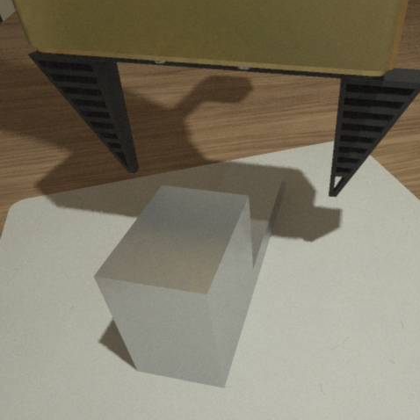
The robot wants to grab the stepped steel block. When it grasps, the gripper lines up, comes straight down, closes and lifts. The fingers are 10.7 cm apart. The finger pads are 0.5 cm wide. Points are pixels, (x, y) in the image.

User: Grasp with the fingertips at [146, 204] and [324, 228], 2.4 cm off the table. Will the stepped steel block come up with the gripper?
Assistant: No
